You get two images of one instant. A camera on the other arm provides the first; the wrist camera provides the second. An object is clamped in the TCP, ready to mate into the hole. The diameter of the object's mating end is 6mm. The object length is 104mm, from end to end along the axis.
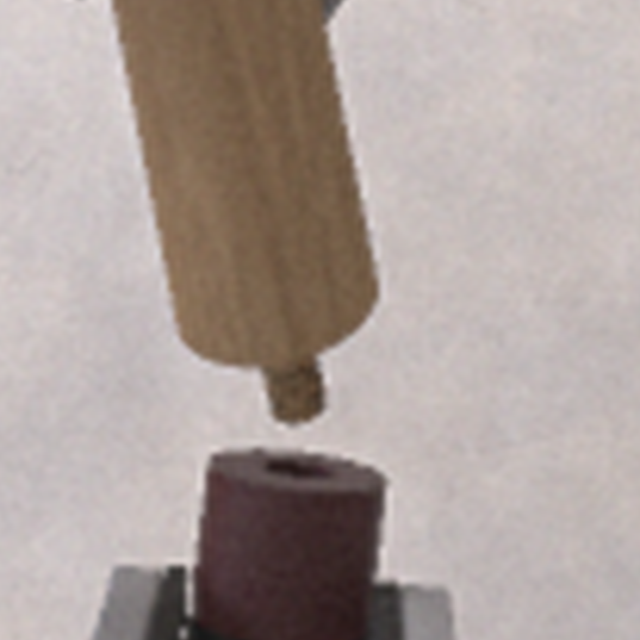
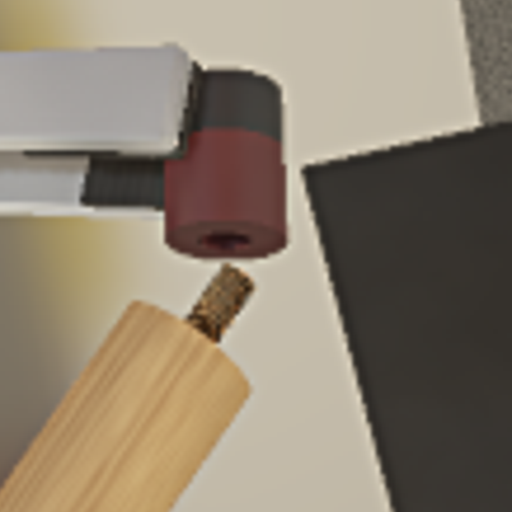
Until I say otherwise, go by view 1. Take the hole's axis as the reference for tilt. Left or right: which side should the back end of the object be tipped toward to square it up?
Right
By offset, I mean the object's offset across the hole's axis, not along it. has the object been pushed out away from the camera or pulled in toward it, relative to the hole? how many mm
pushed out away from the camera, 2.2 mm
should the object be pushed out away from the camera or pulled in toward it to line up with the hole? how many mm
pulled in toward the camera, 2.2 mm
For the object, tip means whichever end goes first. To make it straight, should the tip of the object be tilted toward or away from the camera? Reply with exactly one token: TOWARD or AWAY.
TOWARD
